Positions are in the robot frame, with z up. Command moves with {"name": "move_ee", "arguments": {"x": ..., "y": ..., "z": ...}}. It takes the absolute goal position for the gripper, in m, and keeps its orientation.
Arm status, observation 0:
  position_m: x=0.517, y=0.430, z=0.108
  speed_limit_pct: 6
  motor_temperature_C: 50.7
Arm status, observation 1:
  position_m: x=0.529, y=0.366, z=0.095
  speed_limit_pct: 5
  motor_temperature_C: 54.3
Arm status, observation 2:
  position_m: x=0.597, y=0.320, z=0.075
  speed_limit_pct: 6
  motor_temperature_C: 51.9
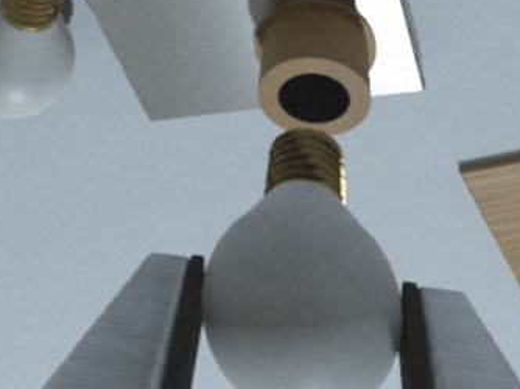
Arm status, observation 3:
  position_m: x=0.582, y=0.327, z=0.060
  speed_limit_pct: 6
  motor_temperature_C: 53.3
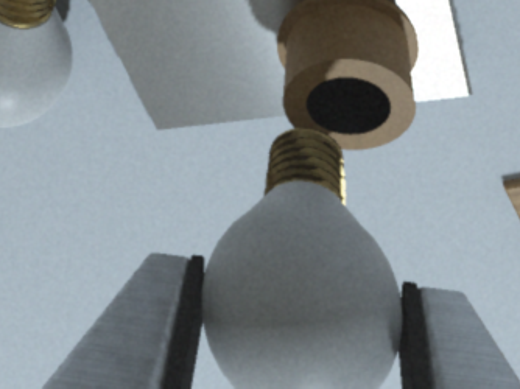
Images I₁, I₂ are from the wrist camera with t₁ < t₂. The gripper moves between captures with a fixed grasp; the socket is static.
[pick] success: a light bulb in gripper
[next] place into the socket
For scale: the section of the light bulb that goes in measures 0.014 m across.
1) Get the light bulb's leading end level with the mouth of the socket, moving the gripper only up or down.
{"name": "move_ee", "arguments": {"x": 0.582, "y": 0.327, "z": 0.055}}
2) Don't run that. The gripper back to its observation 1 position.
{"name": "move_ee", "arguments": {"x": 0.529, "y": 0.366, "z": 0.095}}
